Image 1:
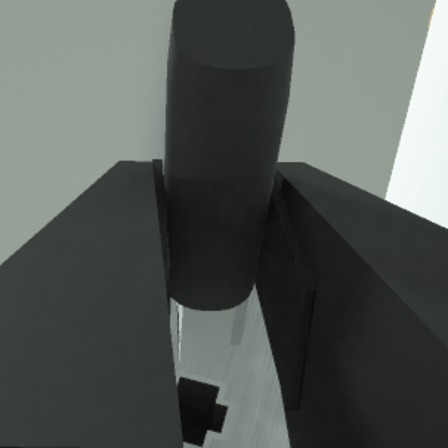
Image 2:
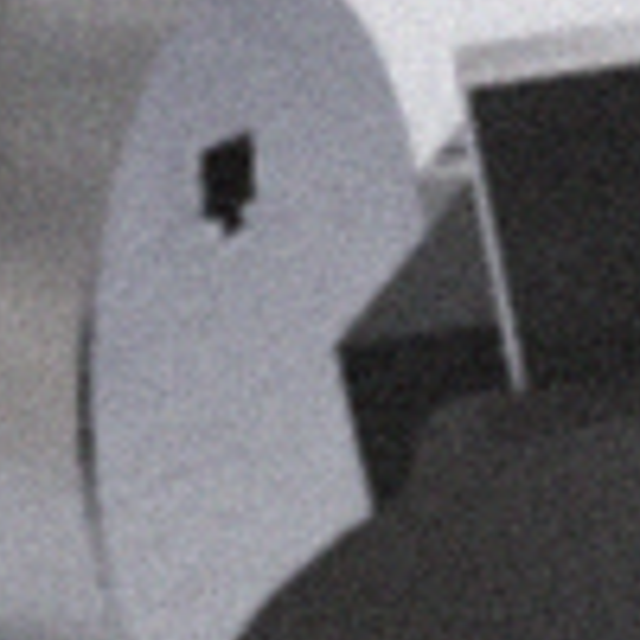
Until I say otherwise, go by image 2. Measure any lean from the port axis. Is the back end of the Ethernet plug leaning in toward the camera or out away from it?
toward
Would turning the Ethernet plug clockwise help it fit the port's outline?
Yes.
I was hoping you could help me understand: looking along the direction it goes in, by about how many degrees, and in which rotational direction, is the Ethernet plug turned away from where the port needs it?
17.3° counterclockwise
